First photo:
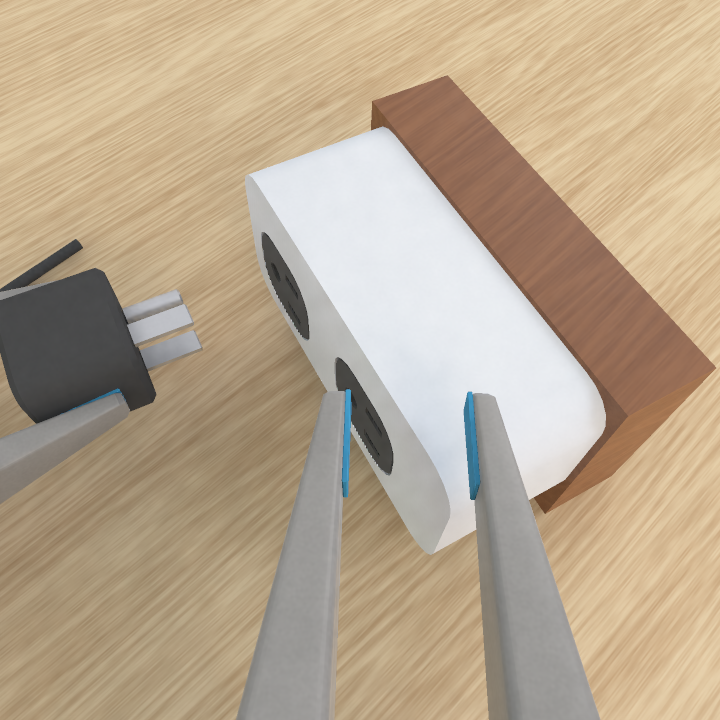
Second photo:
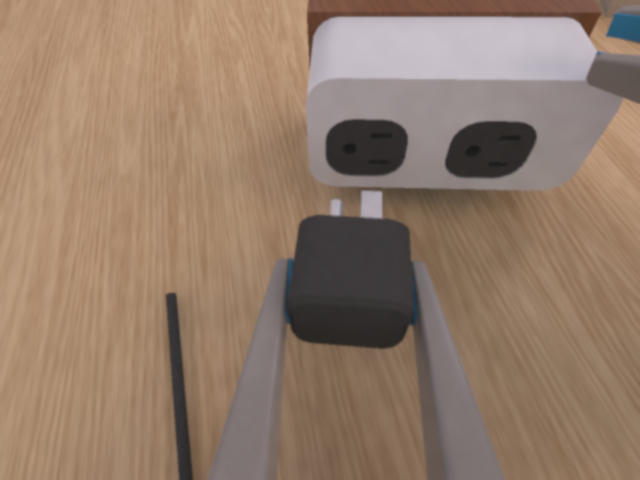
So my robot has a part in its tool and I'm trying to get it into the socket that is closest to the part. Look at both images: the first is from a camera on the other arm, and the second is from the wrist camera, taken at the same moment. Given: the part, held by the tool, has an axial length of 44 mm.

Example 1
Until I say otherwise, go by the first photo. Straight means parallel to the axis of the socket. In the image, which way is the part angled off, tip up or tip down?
Tip down
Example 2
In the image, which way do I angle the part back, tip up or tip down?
Tip up
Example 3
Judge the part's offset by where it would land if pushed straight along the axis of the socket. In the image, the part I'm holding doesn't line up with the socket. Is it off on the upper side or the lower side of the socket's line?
upper
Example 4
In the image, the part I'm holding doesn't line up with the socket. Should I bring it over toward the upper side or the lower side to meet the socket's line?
lower
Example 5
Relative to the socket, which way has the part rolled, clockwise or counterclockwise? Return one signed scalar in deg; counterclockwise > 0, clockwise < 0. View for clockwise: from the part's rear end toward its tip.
-1
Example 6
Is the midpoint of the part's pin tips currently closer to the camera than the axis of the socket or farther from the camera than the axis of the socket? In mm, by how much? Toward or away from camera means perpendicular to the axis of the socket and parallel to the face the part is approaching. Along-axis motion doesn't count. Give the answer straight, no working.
farther, 2.4 mm
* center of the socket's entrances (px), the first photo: x=284, y=287
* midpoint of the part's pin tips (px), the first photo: x=188, y=312
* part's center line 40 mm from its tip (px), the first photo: x=38, y=368
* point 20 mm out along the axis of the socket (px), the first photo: x=217, y=315
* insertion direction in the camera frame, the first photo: [0.88, -0.40, 0.26]
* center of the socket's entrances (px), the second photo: x=365, y=149
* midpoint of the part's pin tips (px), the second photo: x=354, y=204
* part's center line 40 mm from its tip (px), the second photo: x=348, y=313
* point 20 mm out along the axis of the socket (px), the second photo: x=366, y=189
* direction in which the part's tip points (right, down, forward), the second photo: [0.09, -0.81, 0.58]
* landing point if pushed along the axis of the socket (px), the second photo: x=354, y=149
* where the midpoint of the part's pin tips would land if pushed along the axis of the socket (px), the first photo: x=278, y=276
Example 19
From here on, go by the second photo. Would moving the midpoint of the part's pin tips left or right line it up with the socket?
right
